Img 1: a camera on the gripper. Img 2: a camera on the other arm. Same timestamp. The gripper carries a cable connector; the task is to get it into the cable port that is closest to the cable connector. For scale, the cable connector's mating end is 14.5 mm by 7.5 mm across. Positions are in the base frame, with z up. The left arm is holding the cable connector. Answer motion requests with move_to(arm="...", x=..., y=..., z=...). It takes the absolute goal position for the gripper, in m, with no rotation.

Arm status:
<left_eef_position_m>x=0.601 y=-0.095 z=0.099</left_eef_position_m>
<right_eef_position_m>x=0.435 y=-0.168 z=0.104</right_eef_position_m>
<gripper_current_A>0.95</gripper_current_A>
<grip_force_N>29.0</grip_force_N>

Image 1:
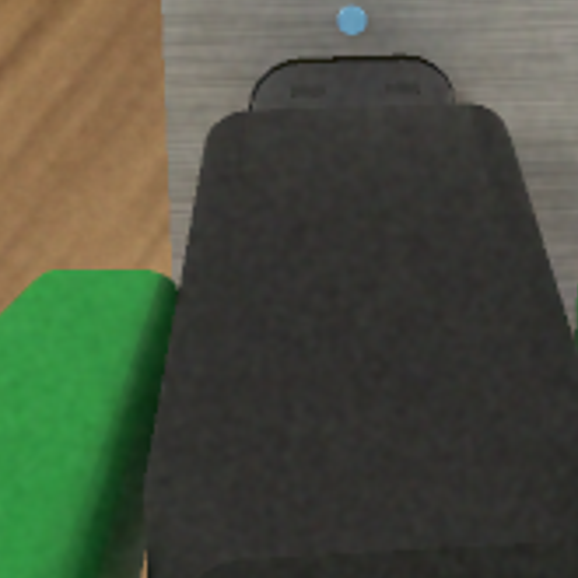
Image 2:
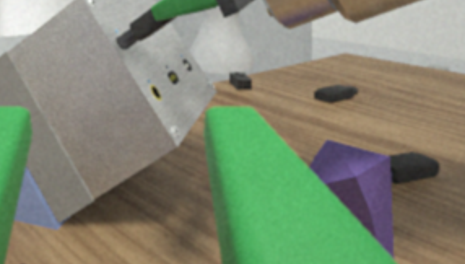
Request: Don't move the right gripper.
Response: move_to(arm="right", x=0.435, y=-0.168, z=0.104)
